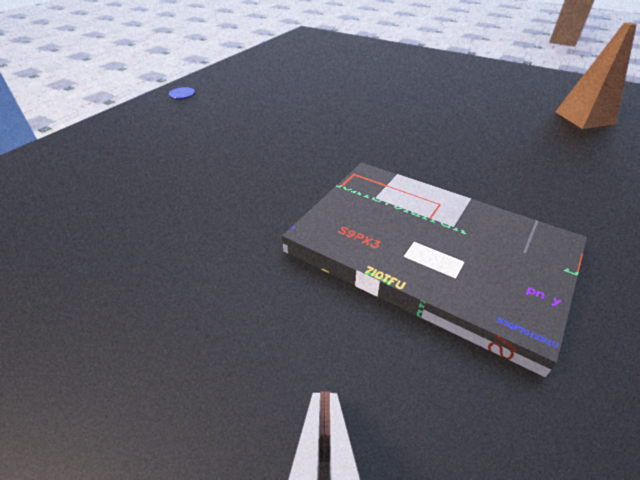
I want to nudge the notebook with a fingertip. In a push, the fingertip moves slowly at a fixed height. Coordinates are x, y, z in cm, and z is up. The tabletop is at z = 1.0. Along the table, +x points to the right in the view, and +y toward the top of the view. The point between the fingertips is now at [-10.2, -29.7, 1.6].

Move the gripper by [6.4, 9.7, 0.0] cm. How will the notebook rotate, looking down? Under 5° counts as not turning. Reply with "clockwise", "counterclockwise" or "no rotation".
no rotation

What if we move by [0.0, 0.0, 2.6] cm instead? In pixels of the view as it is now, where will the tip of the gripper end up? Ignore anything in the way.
[325, 369]

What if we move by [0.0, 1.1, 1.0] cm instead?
[324, 363]

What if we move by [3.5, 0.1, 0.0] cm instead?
[413, 401]
